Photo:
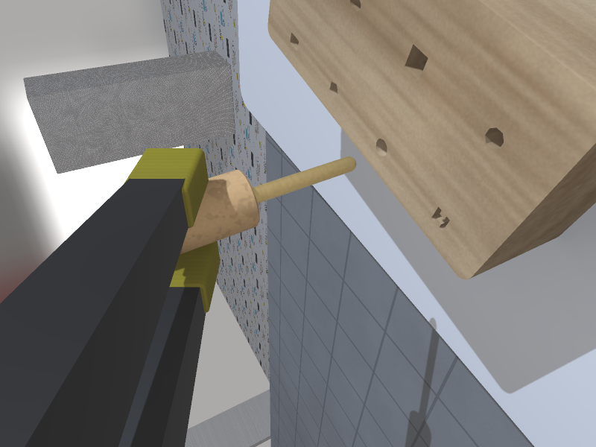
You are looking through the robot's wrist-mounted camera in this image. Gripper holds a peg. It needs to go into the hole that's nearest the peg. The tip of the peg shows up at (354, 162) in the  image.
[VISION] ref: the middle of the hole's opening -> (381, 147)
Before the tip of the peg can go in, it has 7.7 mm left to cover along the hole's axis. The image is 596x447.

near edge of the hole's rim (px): (386, 146)
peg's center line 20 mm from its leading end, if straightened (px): (289, 181)
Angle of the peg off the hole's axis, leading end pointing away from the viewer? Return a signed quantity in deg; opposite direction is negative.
-1
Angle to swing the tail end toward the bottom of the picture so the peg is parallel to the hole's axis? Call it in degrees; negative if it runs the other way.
-2
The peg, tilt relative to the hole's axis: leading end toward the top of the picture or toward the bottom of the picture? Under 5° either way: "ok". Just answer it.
ok
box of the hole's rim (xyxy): [376, 138, 387, 156]
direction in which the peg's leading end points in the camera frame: [0.87, -0.33, 0.36]
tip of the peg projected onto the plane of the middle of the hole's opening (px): (377, 155)
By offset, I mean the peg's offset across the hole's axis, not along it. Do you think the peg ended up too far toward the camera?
No
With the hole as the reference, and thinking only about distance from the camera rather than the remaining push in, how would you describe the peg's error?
Further from the camera than the target
